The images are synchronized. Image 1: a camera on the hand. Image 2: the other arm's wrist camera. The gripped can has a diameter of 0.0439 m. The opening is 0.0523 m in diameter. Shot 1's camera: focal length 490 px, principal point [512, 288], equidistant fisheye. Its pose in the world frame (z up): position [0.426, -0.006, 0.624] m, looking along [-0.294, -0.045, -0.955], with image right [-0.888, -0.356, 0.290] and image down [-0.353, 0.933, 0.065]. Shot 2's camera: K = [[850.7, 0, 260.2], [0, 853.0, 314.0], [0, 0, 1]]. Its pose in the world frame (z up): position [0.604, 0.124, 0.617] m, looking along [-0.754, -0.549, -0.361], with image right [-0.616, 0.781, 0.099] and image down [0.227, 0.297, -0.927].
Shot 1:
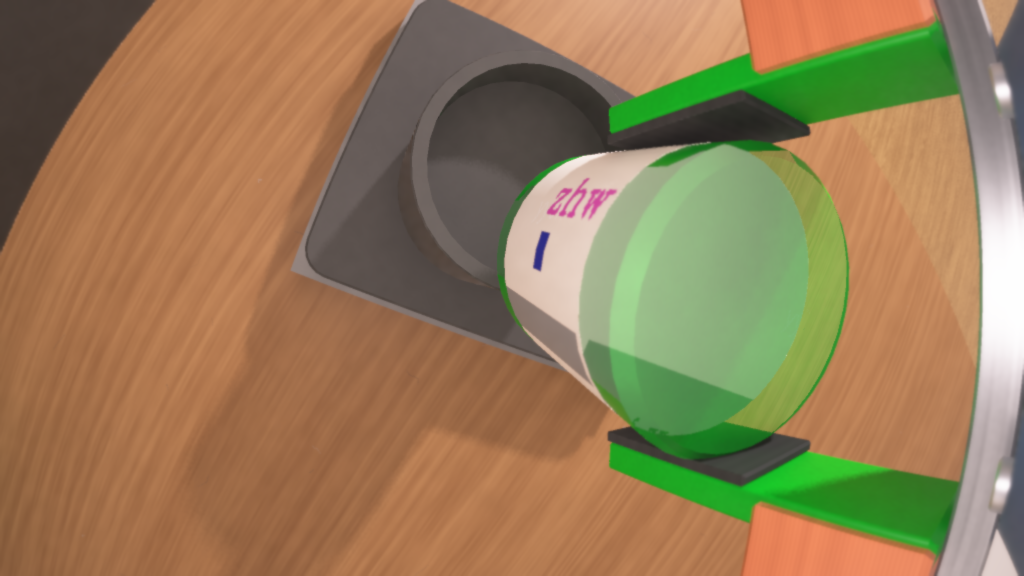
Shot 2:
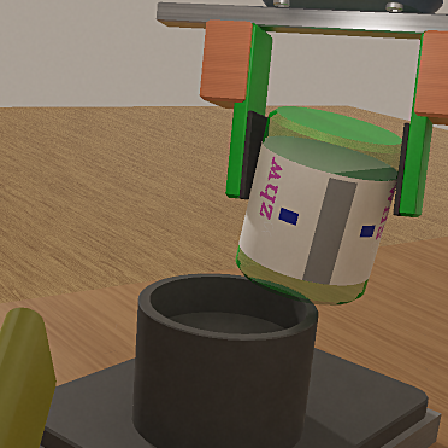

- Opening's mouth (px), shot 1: [539, 167]
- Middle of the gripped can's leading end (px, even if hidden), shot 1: [591, 256]
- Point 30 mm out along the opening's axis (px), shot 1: [597, 140]
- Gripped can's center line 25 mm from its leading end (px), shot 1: [654, 276]
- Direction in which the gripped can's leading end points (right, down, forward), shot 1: [-0.29, -0.19, 0.94]
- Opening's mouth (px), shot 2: [229, 303]
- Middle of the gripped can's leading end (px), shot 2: [299, 278]
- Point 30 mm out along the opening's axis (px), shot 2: [237, 214]
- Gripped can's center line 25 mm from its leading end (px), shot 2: [317, 207]
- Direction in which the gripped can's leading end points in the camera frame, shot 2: [-0.22, 0.89, 0.39]
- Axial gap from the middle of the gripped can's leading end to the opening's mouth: 9.9 mm
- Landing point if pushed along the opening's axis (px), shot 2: [295, 306]
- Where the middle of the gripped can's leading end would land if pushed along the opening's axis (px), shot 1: [573, 256]
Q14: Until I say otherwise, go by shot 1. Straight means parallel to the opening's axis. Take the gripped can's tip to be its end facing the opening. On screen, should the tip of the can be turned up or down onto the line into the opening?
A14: down
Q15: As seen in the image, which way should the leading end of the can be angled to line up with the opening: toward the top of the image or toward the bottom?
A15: bottom
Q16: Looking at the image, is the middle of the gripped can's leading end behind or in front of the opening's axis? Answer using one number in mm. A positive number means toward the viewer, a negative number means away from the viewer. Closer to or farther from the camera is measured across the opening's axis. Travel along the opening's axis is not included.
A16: -3.6
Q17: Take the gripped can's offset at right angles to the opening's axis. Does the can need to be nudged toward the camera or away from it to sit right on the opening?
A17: Toward it
